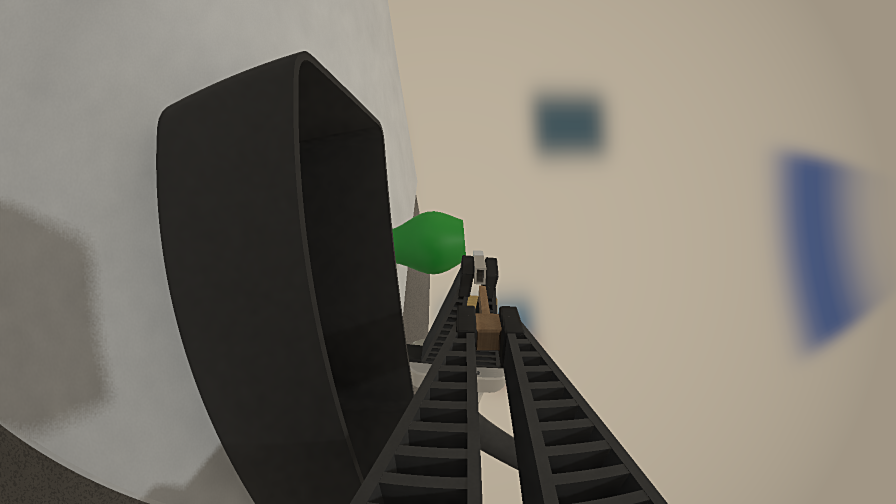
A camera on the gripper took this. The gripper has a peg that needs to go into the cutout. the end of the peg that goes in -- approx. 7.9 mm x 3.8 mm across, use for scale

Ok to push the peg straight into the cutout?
Yes. It's lined up and straight, so push it straight in.
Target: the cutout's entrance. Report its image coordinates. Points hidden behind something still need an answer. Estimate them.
(480, 276)
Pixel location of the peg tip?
(481, 292)
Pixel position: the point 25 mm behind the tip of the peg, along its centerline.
(484, 312)
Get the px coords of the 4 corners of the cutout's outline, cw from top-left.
(476, 269), (484, 269), (483, 282), (476, 282)
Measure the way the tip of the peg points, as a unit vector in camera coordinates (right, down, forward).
[0.04, -0.30, 0.95]
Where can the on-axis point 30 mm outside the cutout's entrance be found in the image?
(482, 295)
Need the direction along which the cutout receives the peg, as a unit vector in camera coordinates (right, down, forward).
[0.04, -0.30, 0.95]
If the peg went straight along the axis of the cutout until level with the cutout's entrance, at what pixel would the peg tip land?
(479, 276)
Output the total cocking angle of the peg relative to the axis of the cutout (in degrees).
0
